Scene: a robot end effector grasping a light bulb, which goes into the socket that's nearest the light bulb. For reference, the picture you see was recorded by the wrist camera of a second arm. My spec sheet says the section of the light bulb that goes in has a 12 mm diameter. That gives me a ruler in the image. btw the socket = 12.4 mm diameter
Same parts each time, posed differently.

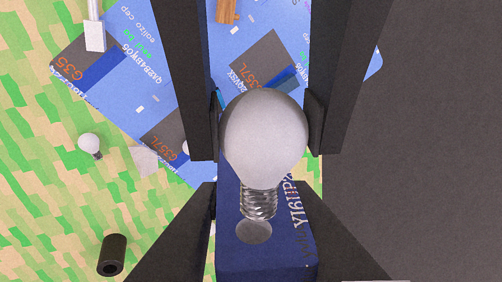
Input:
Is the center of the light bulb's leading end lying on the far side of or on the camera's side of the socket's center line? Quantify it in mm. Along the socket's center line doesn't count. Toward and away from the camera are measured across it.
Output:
0.9 mm to the camera's side
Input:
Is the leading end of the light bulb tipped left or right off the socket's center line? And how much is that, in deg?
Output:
3 degrees left
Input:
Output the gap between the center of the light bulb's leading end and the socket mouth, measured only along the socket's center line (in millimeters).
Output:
9.9

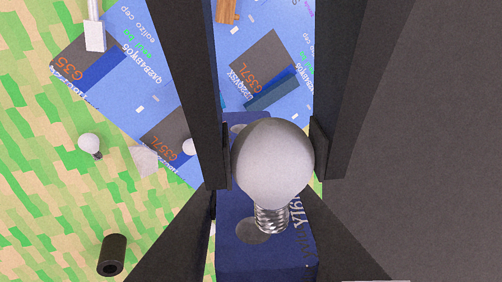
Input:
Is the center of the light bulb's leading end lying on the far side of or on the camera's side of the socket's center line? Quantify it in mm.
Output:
3.5 mm to the far side
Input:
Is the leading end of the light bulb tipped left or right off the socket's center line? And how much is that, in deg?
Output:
2 degrees right
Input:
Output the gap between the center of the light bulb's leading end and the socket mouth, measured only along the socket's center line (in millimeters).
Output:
0.5

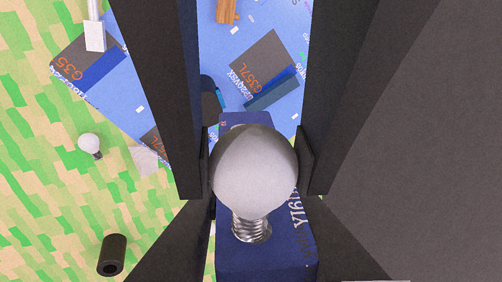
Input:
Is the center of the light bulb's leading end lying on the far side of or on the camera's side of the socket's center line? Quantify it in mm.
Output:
0.7 mm to the camera's side
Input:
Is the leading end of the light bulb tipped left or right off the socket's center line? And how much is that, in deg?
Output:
3 degrees left
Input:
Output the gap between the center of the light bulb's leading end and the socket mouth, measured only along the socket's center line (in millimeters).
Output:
1.4

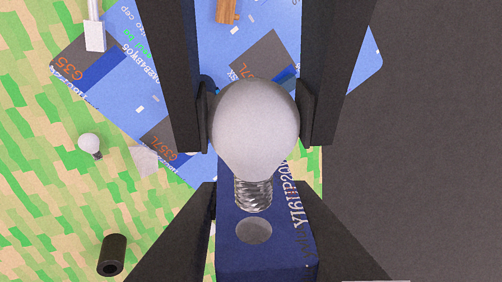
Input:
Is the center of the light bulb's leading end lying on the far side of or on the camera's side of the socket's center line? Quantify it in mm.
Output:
0.0 mm
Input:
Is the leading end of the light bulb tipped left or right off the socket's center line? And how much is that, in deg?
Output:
0 degrees
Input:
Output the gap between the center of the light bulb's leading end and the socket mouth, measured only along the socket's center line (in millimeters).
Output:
12.9

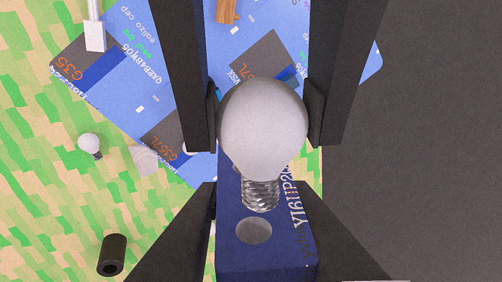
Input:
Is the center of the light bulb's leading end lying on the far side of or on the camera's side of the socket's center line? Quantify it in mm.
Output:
0.1 mm to the far side
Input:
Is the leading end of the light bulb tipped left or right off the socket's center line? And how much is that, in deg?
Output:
0 degrees
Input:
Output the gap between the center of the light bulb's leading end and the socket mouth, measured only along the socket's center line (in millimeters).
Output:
13.0

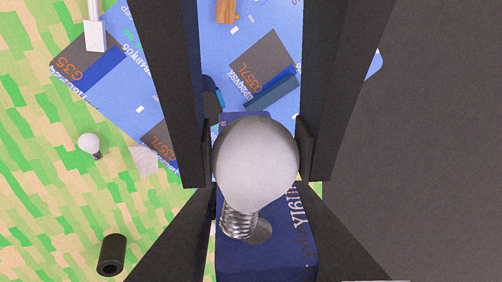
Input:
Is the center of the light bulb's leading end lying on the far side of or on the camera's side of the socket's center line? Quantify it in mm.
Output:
1.3 mm to the camera's side
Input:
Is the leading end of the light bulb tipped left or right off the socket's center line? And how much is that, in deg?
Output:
13 degrees left
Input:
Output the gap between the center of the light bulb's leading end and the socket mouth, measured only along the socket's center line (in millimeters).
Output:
3.3

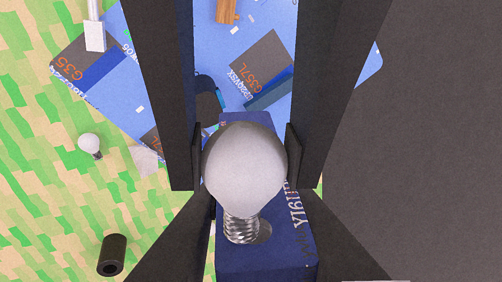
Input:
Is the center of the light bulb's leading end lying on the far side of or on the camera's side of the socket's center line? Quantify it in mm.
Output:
1.5 mm to the camera's side
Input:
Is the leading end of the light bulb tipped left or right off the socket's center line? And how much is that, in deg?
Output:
3 degrees left
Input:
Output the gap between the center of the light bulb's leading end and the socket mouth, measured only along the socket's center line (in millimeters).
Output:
1.0

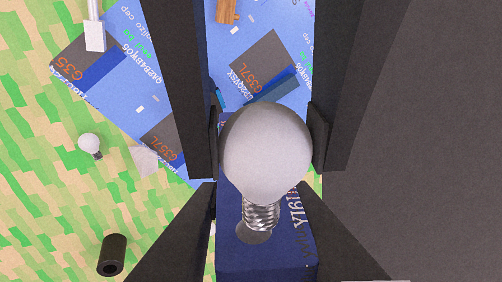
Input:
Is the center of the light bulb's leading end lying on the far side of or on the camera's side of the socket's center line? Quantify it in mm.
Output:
2.4 mm to the camera's side
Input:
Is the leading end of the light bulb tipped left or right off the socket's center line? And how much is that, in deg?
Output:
2 degrees left
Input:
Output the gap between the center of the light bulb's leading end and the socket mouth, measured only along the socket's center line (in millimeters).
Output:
7.9
